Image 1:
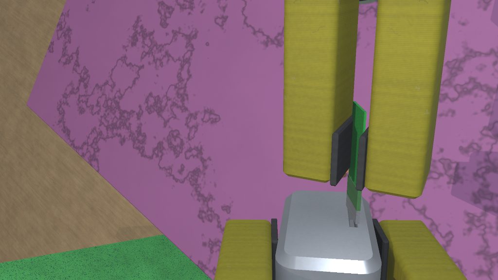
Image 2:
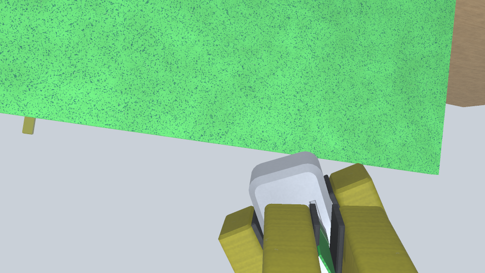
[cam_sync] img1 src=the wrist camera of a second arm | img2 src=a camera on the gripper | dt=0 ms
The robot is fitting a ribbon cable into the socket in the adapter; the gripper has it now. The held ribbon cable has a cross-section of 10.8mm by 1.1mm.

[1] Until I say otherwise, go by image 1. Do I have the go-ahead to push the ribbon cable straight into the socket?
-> No. Twist the ribbon cable 10.9 degrees clockwise, as seen from its back end. Then push it straight in.
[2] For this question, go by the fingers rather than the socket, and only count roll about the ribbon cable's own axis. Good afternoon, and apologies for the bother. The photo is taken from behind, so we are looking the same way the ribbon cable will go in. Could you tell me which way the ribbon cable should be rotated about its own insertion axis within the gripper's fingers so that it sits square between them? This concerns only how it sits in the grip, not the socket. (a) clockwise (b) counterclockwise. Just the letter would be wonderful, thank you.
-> a
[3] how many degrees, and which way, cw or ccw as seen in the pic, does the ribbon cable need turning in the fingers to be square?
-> 29.2° cw
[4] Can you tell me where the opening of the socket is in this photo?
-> [352, 216]
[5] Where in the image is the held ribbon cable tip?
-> [352, 214]
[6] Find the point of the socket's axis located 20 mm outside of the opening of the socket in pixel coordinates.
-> [356, 150]
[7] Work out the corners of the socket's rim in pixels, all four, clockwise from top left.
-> [348, 207], [354, 207], [356, 226], [350, 226]
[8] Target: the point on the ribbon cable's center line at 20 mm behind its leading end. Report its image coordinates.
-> [356, 148]
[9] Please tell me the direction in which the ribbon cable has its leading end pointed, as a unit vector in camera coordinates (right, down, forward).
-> [0.02, 0.94, 0.33]
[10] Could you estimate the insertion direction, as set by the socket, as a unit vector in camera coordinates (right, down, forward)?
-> [0.02, 0.95, 0.31]
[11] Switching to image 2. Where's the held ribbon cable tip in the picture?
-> [317, 217]
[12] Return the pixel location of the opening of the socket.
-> [317, 216]
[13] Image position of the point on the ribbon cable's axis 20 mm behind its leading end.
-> [323, 248]
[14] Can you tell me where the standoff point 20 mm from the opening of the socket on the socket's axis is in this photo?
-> [322, 246]
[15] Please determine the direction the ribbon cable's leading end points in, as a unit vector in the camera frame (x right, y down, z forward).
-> [0.06, -0.28, 0.96]
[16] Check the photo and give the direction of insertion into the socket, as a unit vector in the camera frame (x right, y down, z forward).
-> [0.08, -0.26, 0.96]
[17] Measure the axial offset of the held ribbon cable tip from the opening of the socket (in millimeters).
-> 0.7 mm
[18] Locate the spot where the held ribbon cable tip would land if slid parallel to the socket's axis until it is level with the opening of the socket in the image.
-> [316, 216]
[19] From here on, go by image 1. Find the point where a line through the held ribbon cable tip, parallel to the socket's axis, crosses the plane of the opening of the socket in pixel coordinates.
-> [352, 216]
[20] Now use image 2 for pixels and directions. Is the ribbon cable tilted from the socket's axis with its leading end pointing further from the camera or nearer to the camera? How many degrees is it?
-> Nearer, 1.2 degrees
